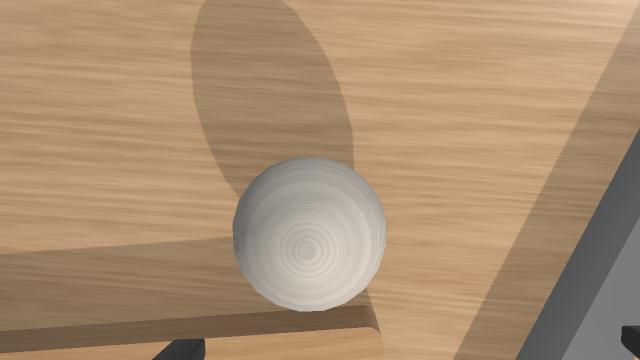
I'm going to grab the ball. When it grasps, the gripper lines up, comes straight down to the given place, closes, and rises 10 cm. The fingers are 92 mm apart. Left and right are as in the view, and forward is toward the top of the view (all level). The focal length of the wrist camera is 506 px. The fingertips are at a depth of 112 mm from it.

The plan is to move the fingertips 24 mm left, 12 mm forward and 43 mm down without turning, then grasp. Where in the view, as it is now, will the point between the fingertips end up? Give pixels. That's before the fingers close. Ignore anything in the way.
(309, 242)

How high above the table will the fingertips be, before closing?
25 mm

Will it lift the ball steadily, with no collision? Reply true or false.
true
